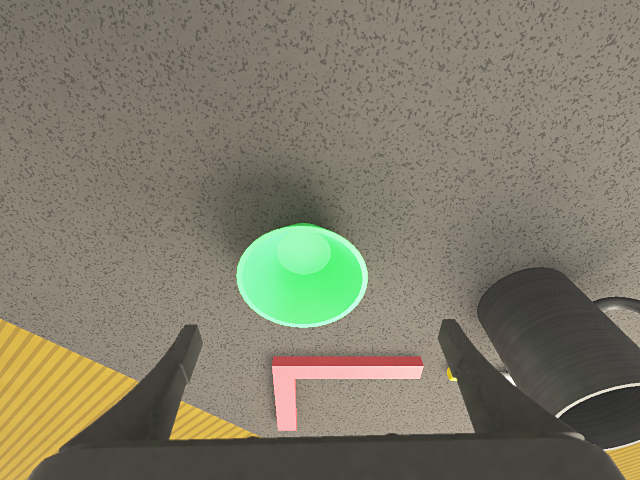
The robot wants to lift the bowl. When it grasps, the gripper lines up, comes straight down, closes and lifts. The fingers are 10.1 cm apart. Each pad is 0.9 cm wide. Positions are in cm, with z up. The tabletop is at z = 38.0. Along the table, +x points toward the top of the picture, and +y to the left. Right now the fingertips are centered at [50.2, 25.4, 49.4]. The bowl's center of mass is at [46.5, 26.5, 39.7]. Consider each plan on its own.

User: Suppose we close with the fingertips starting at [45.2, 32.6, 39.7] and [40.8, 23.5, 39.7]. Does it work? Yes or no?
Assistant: No

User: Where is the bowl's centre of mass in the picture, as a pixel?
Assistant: [303, 263]

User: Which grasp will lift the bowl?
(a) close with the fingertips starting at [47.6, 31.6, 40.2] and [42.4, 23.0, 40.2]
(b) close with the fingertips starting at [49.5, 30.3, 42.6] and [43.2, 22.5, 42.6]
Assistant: (a)

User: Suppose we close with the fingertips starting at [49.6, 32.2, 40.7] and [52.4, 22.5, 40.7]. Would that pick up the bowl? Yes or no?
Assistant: No

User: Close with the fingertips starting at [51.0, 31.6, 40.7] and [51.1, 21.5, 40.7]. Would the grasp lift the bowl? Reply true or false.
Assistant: false

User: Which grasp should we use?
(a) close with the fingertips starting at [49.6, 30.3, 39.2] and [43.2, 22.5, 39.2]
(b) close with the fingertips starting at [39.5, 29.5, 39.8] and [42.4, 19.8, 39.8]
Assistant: (a)

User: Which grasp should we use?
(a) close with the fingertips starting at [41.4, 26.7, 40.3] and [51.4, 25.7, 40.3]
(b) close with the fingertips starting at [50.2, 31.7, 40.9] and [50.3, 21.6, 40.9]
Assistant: (a)
